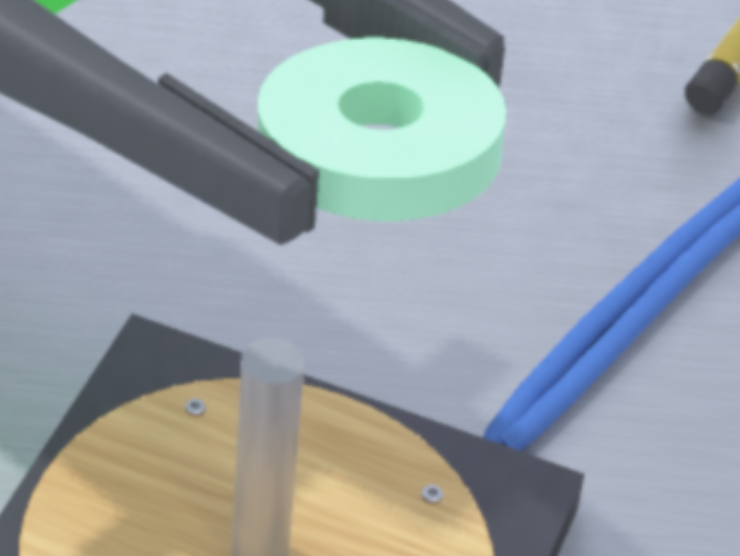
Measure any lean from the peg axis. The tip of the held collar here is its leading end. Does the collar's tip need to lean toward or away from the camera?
It needs to lean away from the camera.

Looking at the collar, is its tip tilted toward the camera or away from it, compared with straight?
toward

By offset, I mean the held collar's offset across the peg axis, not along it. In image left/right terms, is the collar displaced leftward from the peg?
No

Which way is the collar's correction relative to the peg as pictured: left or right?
Left

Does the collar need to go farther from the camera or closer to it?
Closer to the camera, by 8 mm.

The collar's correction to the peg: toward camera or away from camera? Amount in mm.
Toward camera, 8 mm.

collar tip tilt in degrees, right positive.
2

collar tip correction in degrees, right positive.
-2
